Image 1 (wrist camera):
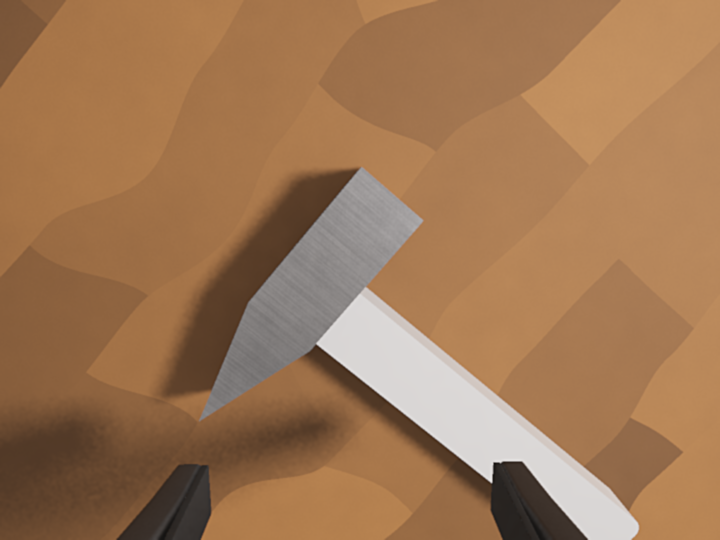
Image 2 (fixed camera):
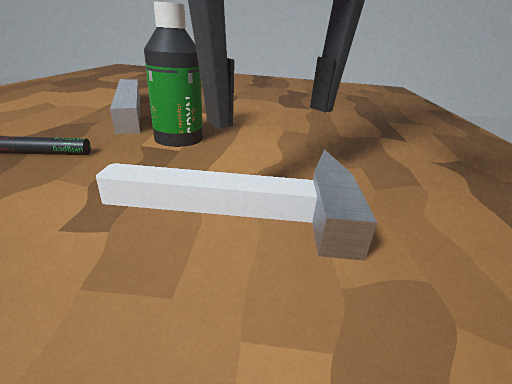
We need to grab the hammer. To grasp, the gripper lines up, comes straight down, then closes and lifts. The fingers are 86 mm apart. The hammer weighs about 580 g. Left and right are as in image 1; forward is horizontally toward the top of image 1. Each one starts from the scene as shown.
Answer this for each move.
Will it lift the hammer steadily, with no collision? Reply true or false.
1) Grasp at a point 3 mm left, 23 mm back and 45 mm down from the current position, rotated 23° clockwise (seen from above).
false
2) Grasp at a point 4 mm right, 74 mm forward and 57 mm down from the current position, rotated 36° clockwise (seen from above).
true
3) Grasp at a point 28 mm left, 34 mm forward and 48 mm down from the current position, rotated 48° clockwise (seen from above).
true
